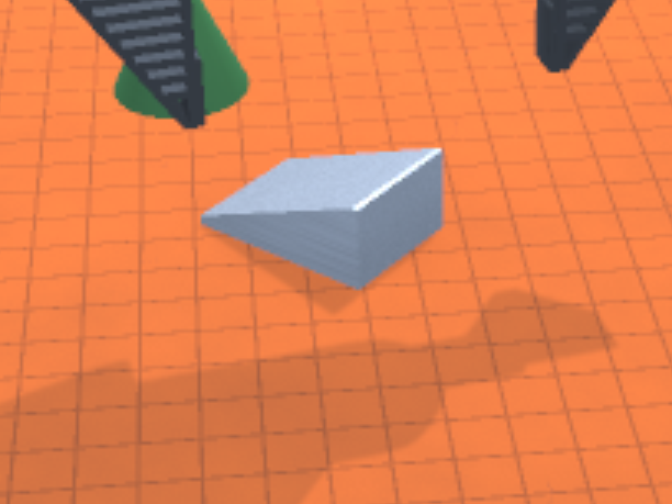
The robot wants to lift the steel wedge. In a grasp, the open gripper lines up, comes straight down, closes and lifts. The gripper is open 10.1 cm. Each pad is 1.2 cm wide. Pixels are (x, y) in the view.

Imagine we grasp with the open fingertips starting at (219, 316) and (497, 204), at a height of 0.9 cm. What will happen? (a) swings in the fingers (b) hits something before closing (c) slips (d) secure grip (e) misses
c
